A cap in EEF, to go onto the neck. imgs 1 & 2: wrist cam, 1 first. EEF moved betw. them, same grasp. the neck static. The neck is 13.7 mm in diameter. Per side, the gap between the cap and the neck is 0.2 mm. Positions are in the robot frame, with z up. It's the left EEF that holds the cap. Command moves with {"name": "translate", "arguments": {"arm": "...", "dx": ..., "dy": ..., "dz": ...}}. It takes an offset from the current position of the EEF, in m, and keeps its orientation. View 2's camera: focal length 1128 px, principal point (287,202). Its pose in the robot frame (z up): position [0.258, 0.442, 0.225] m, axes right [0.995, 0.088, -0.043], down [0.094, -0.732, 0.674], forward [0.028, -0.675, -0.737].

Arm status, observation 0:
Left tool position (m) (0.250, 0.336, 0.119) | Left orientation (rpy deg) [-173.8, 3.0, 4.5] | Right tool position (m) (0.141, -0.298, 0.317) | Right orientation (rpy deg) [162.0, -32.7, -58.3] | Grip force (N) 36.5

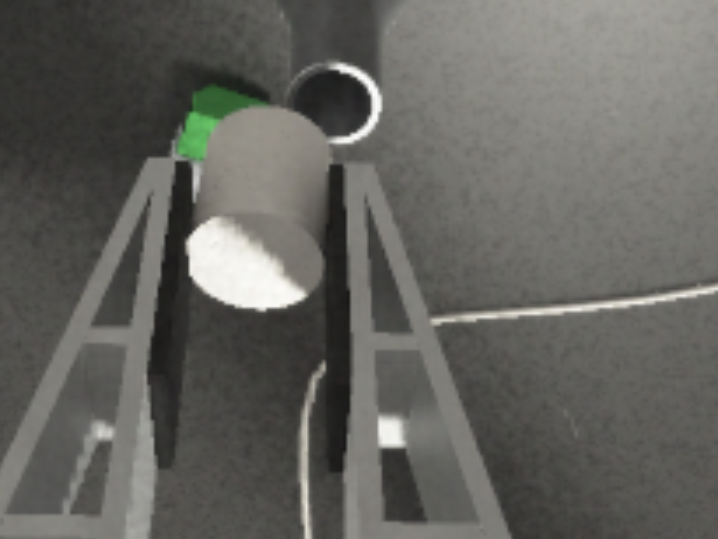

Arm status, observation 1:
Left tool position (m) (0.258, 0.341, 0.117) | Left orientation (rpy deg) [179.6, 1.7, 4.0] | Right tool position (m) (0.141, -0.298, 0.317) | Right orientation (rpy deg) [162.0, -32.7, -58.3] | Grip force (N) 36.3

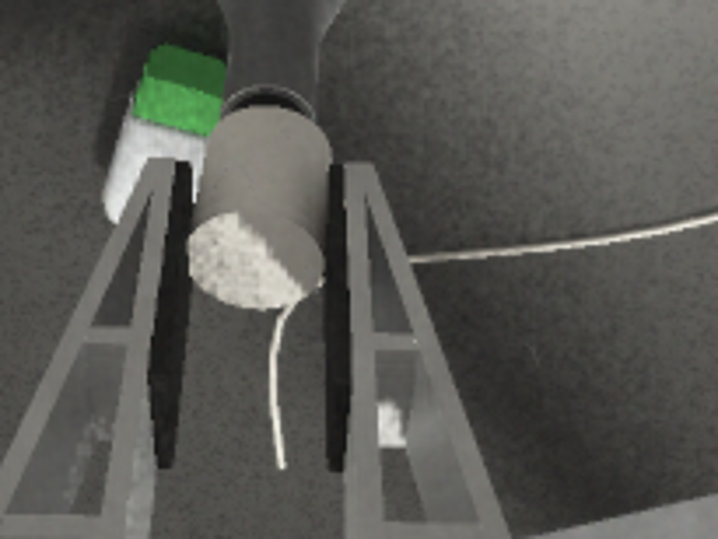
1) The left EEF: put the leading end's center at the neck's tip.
{"name": "translate", "arguments": {"arm": "left", "dx": -0.001, "dy": 0.001, "dz": -0.005}}
